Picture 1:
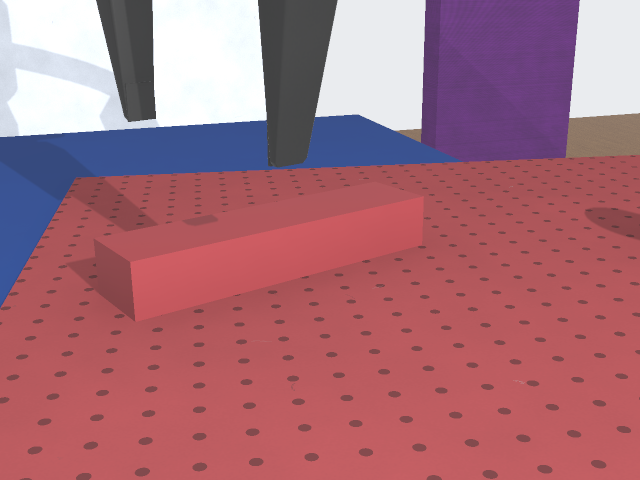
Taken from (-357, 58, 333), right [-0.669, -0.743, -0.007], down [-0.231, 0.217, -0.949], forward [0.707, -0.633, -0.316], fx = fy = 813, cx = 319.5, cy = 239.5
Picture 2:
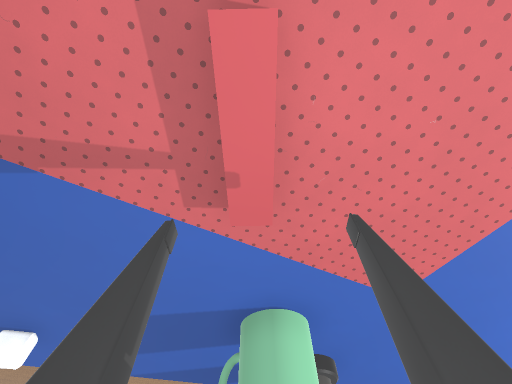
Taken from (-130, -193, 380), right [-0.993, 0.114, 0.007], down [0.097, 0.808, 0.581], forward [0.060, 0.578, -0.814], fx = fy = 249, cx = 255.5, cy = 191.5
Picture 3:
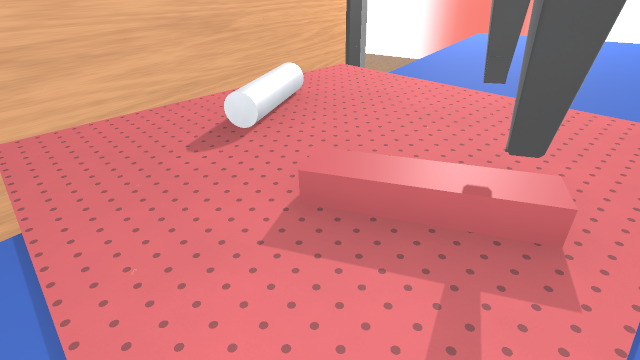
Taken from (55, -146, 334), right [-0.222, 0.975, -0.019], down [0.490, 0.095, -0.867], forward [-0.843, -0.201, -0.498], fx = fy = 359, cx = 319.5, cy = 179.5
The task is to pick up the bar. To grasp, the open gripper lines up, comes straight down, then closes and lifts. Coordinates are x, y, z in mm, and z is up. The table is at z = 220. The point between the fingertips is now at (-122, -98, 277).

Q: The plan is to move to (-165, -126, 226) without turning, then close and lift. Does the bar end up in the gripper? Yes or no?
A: No

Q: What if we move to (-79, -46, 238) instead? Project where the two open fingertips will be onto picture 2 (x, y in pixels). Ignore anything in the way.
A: (155, 244) and (272, 240)

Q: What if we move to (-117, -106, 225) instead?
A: (183, 168) and (318, 163)

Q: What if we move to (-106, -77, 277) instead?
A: (159, 253) and (315, 249)

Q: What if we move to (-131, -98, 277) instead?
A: (191, 225) and (363, 219)

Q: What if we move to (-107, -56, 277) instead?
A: (172, 274) and (317, 270)

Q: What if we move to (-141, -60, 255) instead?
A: (224, 242) and (359, 237)

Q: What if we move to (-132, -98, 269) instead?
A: (194, 215) and (359, 210)
